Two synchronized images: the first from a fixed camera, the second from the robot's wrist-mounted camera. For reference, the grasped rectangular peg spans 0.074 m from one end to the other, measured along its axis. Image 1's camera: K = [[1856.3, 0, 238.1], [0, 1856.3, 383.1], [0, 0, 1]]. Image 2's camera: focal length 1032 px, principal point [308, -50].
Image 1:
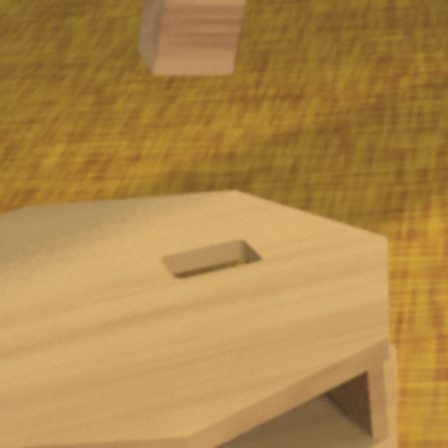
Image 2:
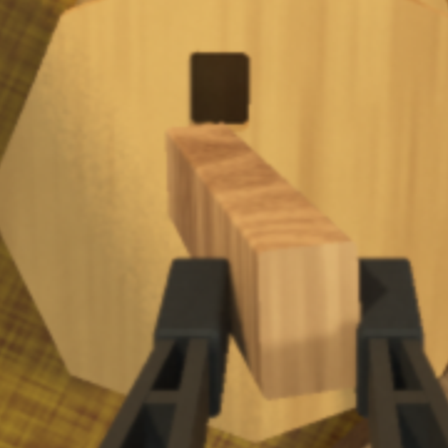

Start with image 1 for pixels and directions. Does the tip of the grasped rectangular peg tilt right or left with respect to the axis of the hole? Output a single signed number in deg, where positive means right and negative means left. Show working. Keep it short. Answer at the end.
Tip at [184, 61]
10 mm back along its center line: [193, 11]
If it were straight, that would be at [178, 7]
The difference has a component of 14.5 px right
At about 5.55 px/mm, that's 14.5 / 5.55 = 2.6 mm
Its rear end leans asin(2.6 / 10) = 15° that way, so its tip points left
=> -15

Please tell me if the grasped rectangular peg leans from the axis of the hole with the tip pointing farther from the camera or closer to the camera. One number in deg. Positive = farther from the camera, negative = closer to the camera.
10

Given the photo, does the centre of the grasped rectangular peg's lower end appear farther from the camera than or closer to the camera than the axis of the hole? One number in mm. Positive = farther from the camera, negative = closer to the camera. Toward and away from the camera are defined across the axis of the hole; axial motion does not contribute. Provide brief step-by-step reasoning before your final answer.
Image 1: tip at [184, 61], hole at [210, 258]
Image 2: tip at [197, 170], hole at [219, 91]
Let g be the gap along the axis, d the offset away from image 1's camera, and s the offset to the right in image 1
s ≈ -0.4 mm
In image 1 it looks 36.3 mm out along the axis: 0.92 g + 0.38 d = 36.3
In image 2 it looks -1.4 mm across the axis (right is positive): -0.99 d + 0.11 s = -1.4
Solving: g = 38.9 mm, d = 1.4 mm
=> 1.4
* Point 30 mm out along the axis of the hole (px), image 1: [192, 109]
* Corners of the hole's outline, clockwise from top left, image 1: [157, 257], [243, 238], [264, 260], [176, 280]
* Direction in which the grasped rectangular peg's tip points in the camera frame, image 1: [-0.17, 0.80, 0.57]
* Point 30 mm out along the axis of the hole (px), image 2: [209, 149]
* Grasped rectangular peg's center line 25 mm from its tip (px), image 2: [224, 205]
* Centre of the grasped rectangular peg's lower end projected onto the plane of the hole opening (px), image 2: [212, 91]
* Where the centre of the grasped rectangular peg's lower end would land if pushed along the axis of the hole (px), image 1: [208, 256]
